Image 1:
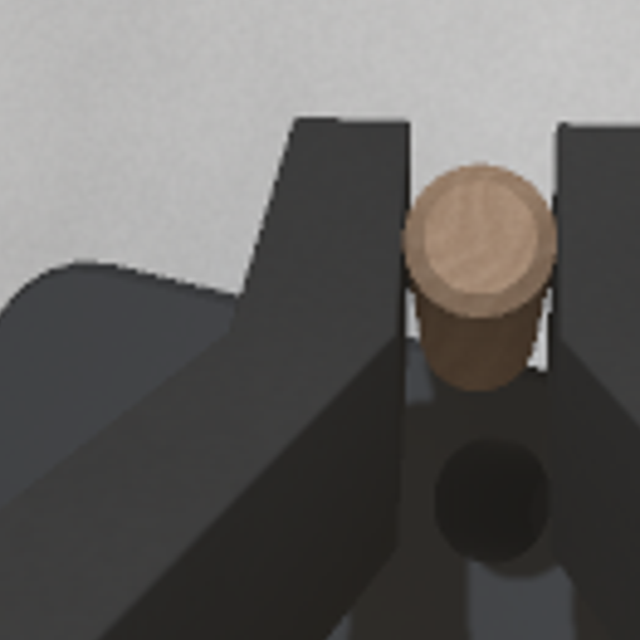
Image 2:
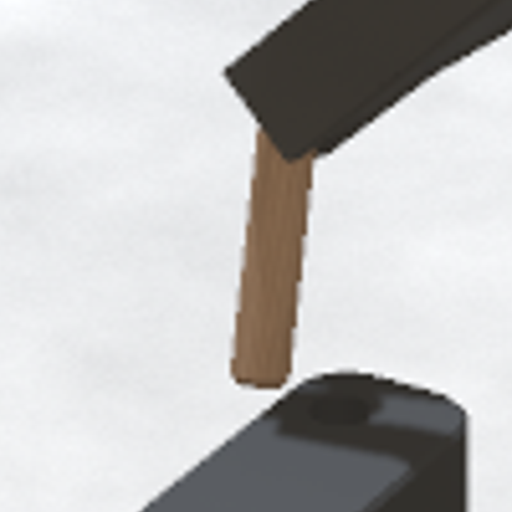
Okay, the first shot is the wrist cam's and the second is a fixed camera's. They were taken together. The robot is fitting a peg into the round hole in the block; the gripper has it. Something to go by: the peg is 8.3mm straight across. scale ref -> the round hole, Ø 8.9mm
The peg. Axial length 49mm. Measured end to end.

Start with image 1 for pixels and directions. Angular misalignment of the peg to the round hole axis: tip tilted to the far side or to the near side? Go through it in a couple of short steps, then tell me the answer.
Tip at (478, 333)
30 mm back along its center line: (479, 281)
If it were straight, that would be at (299, 280)
The difference has a component of 161.9 px to the near side
At about 15.04 px/mm, that's 161.9 / 15.04 = 10.8 mm
Its tail end leans asin(10.8 / 30) = 21° that way, so its tip points to the far side
=> far side
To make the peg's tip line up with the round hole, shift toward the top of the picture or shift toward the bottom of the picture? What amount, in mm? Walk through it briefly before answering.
Tip at (478, 333), round hole at (491, 499)
Gap along the axis ≈ 2.3 mm
Pushed straight in, it lands at (489, 337)
Its miss has a component of 158.3 px toward the top of the picture
Scale that way ≈ 14.17 px/mm
Offset = 158.3 / 14.17 = 11.2 mm
=> 11.2 mm down
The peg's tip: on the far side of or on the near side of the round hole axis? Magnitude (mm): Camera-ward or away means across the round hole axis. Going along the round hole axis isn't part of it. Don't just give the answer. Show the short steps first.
Image 1: tip at (478, 333), round hole at (491, 499)
Image 2: tip at (258, 385), round hole at (339, 410)
Let g be the gap along the axis, d the offset away from image 1's camera, and s the offset downward in image 1
s ≈ -11.2 mm
In image 1 it looks 2.7 mm out along the axis: 0.36 g + 0.93 d + 0.07 s = 2.7
In image 2 it looks 3.3 mm out along the axis: 0.88 g - 0.41 d - 0.22 s = 3.3
Solving: g = 2.3 mm, d = 2.9 mm
=> 2.9 mm to the far side
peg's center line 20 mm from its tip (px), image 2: (275, 241)
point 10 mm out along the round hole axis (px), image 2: (340, 345)
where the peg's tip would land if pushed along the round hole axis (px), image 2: (258, 400)
